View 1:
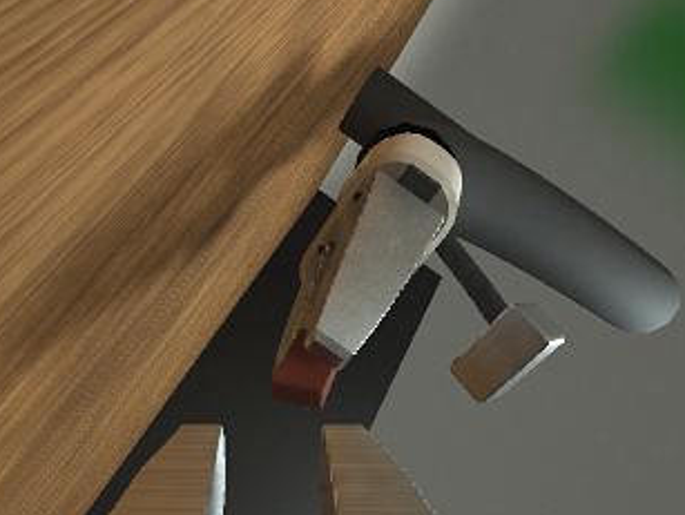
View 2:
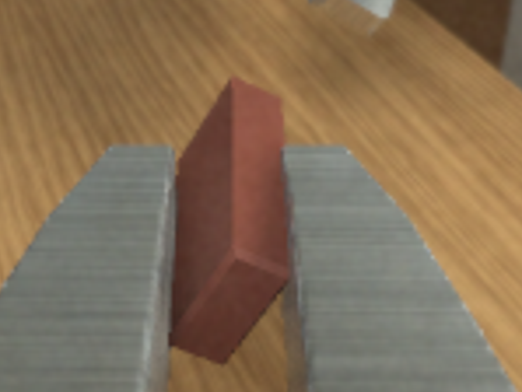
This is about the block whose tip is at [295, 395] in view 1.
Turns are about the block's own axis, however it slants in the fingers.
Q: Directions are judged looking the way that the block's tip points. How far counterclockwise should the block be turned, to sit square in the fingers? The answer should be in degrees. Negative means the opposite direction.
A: 28
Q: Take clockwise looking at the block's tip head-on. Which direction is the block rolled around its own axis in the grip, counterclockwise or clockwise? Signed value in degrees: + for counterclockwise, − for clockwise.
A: 28
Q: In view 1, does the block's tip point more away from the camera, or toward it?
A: toward
